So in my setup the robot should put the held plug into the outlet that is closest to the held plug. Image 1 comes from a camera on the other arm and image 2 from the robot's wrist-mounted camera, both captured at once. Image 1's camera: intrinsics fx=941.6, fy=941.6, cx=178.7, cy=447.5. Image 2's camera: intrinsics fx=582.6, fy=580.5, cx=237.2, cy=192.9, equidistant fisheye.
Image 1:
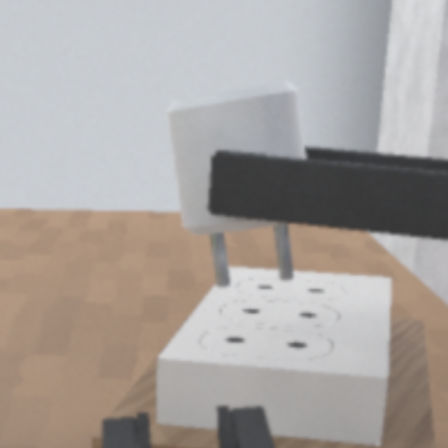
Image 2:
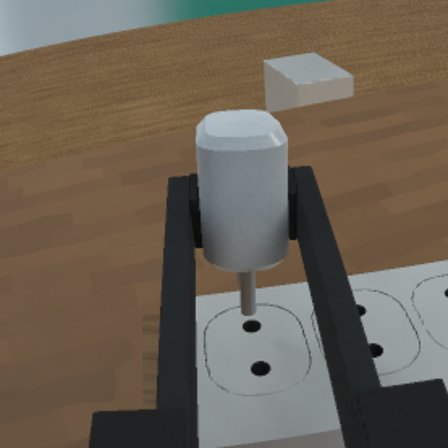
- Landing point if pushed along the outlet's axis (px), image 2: (249, 338)
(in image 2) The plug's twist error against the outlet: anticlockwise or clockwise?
The twist error is clockwise.
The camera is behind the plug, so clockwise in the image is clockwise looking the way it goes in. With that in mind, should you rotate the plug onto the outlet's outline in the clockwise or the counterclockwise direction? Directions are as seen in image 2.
Rotate it in the counterclockwise direction.
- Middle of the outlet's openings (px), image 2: (256, 346)
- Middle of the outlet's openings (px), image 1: (266, 342)
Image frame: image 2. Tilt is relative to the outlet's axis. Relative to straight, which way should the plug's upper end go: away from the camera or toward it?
Its upper end should go toward the camera.
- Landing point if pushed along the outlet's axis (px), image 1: (252, 342)
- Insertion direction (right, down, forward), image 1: [-0.02, 0.92, 0.39]
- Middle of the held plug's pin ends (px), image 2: (246, 296)
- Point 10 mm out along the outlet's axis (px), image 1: (267, 310)
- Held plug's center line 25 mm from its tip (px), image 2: (243, 220)
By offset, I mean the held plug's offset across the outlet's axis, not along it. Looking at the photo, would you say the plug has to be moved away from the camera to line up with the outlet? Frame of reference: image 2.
No
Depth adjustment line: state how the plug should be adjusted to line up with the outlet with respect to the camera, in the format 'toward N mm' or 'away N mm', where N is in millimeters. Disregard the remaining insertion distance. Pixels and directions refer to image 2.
toward 4 mm
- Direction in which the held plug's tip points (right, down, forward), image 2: [0.04, 0.94, 0.35]
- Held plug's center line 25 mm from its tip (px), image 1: (244, 196)
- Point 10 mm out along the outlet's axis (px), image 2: (254, 324)
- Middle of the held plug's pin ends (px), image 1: (255, 283)
